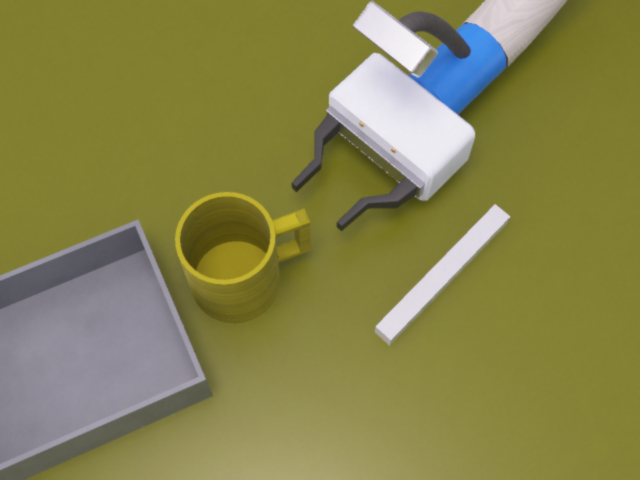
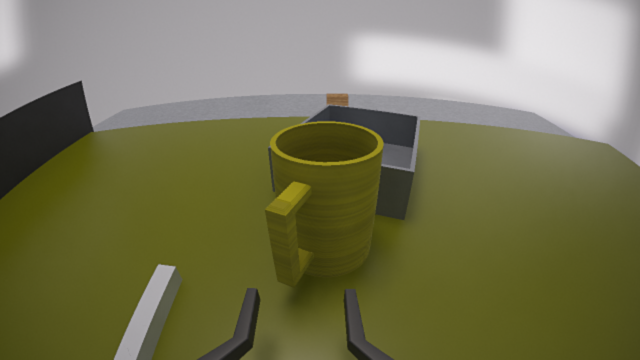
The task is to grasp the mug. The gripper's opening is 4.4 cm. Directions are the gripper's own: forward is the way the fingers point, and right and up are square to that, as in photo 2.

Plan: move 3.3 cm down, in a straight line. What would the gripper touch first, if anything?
The table

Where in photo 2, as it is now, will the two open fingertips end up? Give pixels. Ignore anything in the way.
(268, 324) and (340, 325)
